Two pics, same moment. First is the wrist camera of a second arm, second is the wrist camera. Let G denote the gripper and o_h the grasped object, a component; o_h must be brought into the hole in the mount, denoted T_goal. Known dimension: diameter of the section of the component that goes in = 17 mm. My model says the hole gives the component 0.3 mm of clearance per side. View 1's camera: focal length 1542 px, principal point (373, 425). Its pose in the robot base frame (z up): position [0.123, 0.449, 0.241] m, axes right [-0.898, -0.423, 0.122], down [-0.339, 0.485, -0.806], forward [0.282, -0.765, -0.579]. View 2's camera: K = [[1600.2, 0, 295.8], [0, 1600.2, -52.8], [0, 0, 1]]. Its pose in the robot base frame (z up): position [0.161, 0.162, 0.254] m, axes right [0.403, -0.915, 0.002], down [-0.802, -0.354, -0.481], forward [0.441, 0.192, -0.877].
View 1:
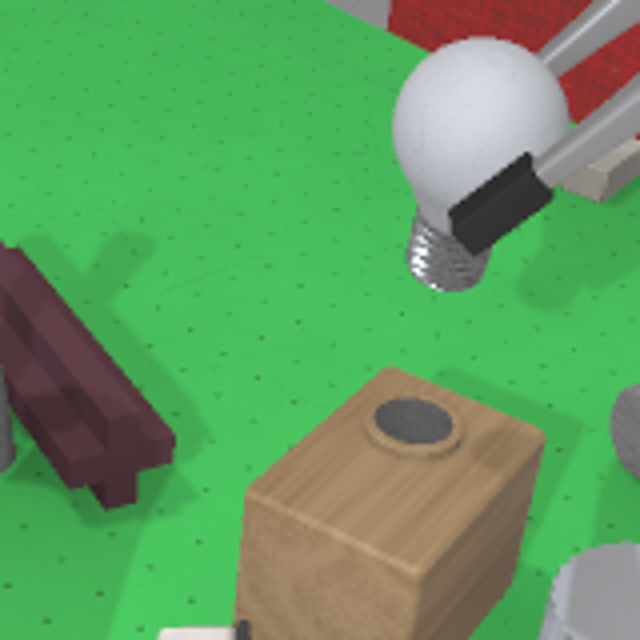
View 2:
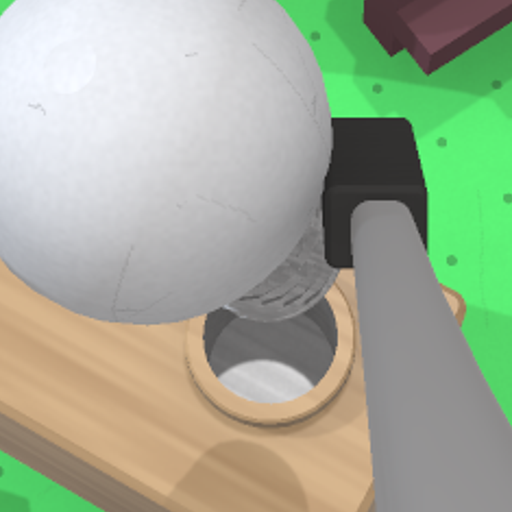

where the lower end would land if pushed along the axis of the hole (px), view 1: (418, 418)
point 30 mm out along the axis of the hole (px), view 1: (433, 303)
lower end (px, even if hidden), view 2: (274, 247)
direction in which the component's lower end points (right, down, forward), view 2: [0.29, 0.43, 0.85]
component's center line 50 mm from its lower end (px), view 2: (85, 81)
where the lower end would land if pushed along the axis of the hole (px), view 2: (277, 343)
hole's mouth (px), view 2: (270, 335)

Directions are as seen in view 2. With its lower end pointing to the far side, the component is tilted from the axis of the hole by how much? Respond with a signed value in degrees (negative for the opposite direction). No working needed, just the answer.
+1
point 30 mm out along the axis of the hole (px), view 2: (267, 264)
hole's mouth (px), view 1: (413, 420)

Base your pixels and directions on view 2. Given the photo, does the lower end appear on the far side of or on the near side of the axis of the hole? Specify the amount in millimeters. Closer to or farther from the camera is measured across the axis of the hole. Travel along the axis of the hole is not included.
near side, 1.1 mm

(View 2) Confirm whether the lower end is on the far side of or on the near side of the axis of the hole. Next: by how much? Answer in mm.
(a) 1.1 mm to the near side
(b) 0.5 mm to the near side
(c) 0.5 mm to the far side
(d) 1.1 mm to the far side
a
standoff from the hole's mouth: 39.2 mm

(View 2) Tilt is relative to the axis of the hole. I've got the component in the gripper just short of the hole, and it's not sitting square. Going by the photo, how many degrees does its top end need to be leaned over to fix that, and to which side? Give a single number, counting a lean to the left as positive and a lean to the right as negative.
-17°
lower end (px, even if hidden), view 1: (445, 263)

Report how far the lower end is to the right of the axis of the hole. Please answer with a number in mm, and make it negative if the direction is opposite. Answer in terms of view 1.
+1.0
